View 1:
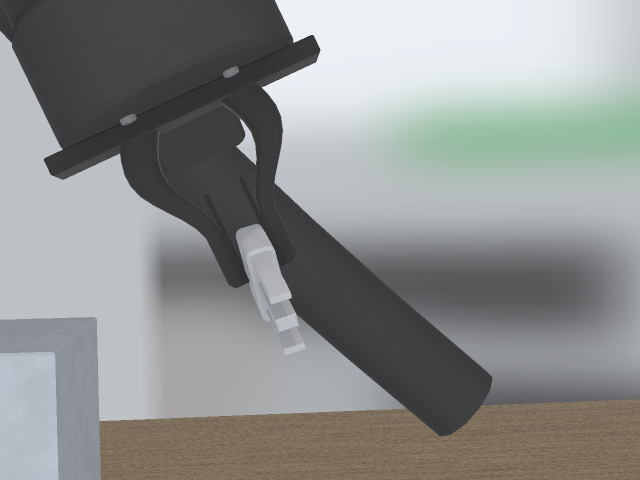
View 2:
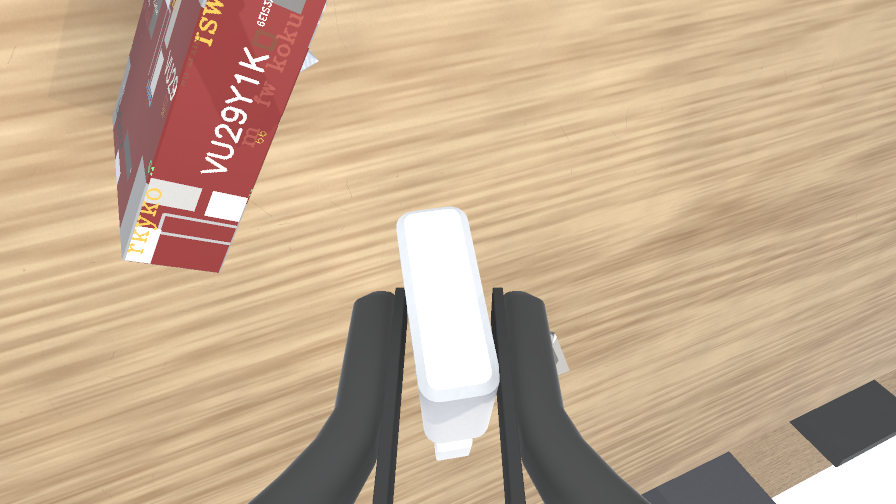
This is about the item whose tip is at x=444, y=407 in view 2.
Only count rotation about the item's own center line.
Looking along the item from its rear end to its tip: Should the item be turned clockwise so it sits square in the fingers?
Yes
